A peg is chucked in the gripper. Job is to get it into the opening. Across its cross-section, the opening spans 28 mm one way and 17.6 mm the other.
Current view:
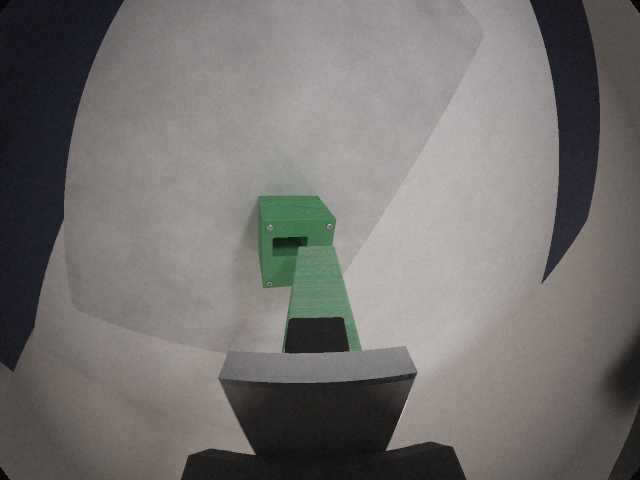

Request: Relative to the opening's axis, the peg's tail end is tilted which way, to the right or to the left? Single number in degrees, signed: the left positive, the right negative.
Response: +9
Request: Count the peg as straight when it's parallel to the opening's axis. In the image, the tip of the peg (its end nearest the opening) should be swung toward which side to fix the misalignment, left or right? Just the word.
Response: left
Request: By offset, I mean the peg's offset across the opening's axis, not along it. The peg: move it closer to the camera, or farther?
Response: Closer
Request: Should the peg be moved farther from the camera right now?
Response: No
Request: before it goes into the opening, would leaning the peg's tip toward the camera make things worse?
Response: no
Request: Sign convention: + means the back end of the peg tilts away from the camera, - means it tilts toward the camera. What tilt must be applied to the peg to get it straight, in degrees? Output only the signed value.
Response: +18
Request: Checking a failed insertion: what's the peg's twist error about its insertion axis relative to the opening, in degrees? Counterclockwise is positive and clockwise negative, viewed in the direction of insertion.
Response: 6°
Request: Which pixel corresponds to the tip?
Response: [316, 256]
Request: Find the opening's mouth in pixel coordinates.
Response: [289, 246]
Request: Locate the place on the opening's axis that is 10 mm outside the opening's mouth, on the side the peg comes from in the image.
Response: [292, 253]
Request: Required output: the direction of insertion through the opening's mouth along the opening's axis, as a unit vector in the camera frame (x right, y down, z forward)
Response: [-0.28, -0.50, 0.82]
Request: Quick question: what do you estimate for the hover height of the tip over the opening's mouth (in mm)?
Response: 17.0
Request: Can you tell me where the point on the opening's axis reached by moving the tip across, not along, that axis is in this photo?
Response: [294, 258]
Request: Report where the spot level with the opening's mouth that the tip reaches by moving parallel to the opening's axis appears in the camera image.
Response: [311, 245]
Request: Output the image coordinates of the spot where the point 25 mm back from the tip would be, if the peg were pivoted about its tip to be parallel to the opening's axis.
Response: [326, 277]
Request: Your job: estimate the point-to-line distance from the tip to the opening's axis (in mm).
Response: 17.3
